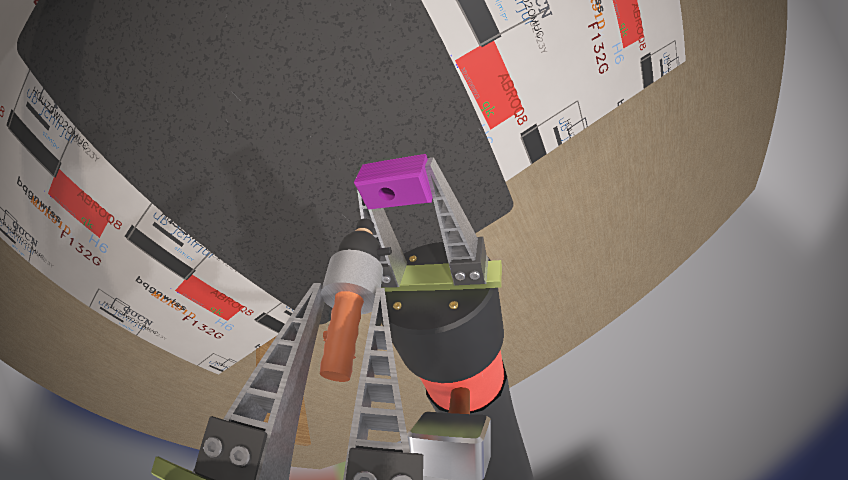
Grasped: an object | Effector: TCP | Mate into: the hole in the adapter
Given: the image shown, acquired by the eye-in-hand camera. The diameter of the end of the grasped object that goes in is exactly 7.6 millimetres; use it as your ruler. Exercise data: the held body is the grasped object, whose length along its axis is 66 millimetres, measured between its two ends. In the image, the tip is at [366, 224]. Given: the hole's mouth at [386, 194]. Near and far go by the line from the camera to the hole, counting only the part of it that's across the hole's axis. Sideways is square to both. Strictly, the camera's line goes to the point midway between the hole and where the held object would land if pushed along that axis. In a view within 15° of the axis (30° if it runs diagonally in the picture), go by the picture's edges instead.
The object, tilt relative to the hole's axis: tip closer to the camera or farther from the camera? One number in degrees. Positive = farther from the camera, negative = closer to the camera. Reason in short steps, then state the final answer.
Tip at [366, 224]
50 mm back along its center line: [343, 331]
If it were straight, that would be at [328, 331]
The difference has a component of 3.8 px closer to the camera
At about 1.06 px/mm, that's 3.8 / 1.06 = 3.6 mm
Its tail end leans asin(3.6 / 50) = 4° that way, so its tip points farther from the camera
Answer: 4
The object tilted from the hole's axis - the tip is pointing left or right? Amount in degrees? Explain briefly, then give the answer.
Tip at [366, 224]
50 mm back along its center line: [343, 331]
If it were straight, that would be at [328, 331]
The difference has a component of 13.8 px right
At about 2.99 px/mm, that's 13.8 / 2.99 = 4.6 mm
Its tail end leans asin(4.6 / 50) = 5° that way, so its tip points left
Answer: Left, 5 degrees
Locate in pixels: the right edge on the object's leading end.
[374, 227]
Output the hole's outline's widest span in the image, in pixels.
17 px
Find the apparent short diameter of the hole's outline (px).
12 px
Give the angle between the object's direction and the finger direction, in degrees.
5 degrees
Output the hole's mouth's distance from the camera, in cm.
15.5 cm
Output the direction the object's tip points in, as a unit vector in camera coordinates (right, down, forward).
[0.03, -0.71, 0.70]
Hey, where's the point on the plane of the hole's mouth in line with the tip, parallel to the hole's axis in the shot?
[379, 190]
